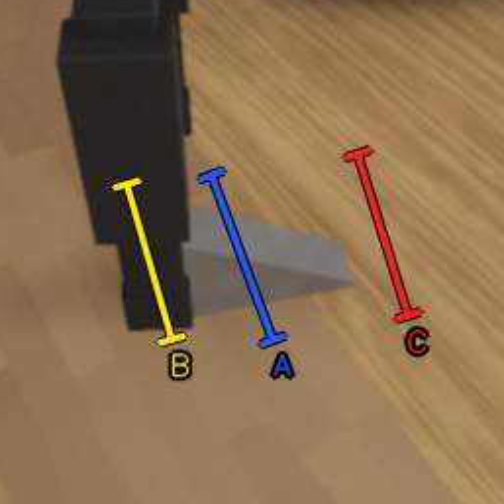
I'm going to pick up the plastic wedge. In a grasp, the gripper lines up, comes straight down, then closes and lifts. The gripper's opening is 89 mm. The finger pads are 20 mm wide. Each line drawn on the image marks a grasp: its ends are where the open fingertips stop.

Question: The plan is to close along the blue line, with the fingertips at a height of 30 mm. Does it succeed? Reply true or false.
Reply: true
